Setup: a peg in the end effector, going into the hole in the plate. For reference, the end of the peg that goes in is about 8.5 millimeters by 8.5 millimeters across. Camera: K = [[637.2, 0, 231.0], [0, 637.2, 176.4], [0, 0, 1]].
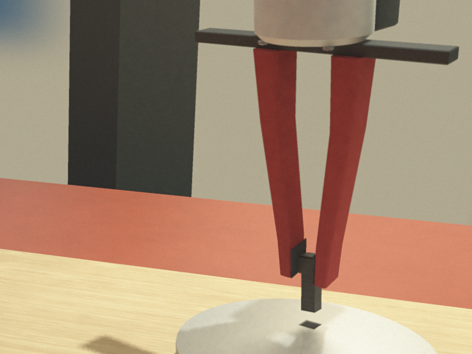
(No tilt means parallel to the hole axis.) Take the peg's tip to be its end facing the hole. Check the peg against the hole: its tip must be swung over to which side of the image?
Left

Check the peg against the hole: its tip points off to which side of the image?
Right

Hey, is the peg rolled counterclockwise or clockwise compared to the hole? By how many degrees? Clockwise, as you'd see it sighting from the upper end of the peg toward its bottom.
Hard to tell from this view: probably between 25° clockwise and 6° counterclockwise. A closer look or another angle would help.

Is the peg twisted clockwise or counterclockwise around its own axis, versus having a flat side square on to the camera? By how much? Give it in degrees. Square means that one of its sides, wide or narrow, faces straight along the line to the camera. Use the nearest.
Can't tell exactly from this view: somewhere between 53° clockwise and 22° clockwise. A closer look or another angle would help.

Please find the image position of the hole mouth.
(310, 324)

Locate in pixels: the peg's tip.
(311, 309)

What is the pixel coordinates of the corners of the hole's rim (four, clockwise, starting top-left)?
(298, 324), (306, 320), (321, 324), (313, 329)

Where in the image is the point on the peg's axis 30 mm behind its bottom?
(311, 256)

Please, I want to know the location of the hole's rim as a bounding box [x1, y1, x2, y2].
[298, 320, 321, 329]

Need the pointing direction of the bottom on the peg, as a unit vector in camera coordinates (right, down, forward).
[0.00, 0.99, 0.10]

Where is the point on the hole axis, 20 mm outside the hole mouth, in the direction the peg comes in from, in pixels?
(312, 290)

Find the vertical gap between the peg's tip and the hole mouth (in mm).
8.7 mm

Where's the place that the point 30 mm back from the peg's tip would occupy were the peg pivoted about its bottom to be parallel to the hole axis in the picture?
(315, 257)

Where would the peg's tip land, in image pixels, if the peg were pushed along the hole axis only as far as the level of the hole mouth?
(310, 324)
